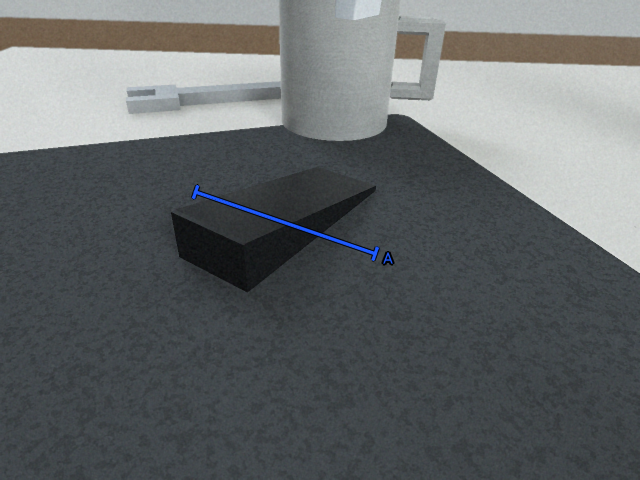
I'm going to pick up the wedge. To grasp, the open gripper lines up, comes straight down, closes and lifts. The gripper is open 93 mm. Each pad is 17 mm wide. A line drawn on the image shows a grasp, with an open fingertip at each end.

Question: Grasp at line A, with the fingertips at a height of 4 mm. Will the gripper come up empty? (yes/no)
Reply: no
